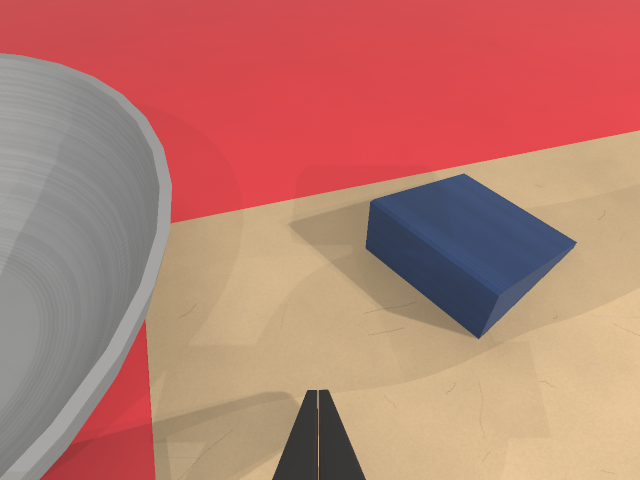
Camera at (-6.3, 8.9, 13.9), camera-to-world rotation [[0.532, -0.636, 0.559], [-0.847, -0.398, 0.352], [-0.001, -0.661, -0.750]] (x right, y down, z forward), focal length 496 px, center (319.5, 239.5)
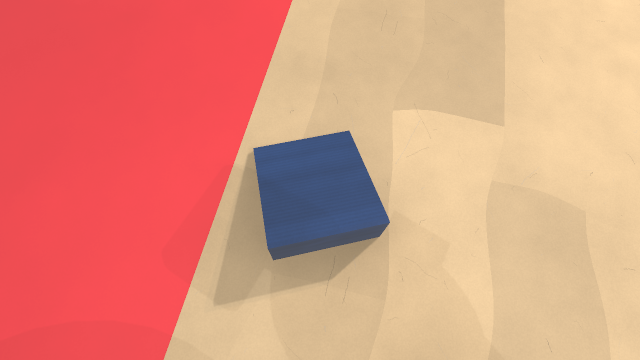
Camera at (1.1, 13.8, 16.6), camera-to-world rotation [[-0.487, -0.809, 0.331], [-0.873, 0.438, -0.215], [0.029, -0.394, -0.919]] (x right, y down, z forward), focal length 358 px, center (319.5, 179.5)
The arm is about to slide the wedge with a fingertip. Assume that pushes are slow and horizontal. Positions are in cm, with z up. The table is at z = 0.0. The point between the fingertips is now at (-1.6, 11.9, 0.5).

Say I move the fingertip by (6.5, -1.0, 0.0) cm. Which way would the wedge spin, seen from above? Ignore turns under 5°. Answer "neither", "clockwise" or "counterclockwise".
neither

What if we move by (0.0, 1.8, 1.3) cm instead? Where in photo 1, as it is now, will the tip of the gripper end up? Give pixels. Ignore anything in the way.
(261, 354)

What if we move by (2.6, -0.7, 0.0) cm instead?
(383, 347)
